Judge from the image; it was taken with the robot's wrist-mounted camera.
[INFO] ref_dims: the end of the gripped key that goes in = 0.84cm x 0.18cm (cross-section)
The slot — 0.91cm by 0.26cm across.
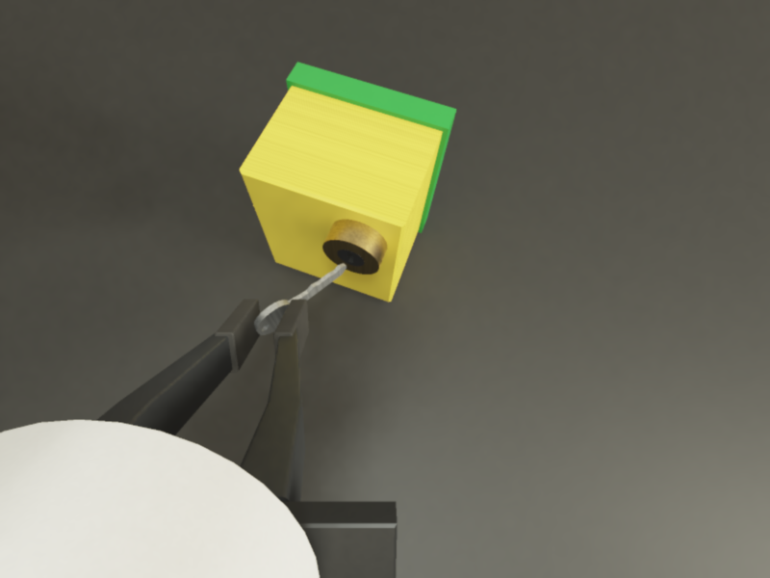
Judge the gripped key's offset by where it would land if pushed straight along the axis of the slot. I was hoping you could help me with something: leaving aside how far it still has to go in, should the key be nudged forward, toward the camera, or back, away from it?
back

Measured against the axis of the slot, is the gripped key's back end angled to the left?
Yes

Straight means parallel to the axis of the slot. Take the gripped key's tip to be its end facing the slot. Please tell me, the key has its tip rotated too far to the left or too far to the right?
Too far to the right.

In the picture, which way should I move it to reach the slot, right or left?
right

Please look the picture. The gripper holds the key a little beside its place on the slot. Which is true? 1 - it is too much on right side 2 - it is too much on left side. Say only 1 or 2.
2

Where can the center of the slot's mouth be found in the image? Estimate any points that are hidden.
[350, 258]

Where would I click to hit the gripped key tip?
[344, 265]

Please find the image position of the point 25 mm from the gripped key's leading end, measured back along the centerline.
[302, 296]

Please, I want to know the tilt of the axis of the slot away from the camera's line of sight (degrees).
64

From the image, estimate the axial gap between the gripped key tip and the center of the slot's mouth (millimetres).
7

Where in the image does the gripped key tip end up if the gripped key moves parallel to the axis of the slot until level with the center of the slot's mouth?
[350, 253]

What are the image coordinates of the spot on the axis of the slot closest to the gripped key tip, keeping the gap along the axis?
[345, 270]
